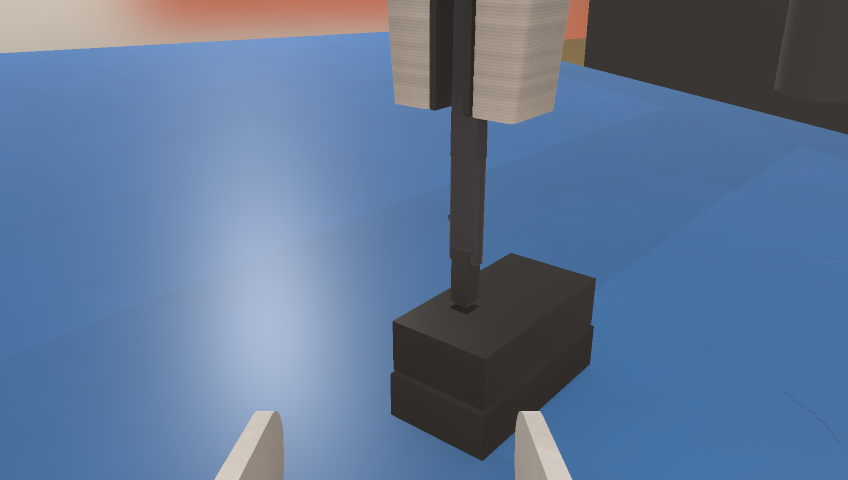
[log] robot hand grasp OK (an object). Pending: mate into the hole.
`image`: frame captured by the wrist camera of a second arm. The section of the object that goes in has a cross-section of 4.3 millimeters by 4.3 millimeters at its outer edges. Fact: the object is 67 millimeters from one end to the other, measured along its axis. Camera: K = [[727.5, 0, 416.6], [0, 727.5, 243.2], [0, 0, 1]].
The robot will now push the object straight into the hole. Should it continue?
Yes. It's lined up and straight, so guide it straight in.

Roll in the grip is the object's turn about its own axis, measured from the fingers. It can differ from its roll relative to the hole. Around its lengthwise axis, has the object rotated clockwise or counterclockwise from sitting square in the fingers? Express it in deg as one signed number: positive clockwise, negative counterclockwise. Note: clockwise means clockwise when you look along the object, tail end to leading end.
0

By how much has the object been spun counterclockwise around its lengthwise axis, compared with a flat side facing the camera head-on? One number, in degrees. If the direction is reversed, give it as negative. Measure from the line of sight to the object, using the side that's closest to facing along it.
-35
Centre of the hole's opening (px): (464, 306)
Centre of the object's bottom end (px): (464, 302)
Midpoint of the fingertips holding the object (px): (472, 106)
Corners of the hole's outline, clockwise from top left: (449, 307), (462, 299), (479, 306), (466, 314)
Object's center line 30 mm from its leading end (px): (468, 169)
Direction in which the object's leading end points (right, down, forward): [0.00, 0.92, 0.39]
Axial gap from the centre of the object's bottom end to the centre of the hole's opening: 1.0 mm
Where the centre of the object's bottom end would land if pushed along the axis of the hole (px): (464, 306)
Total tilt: 0°
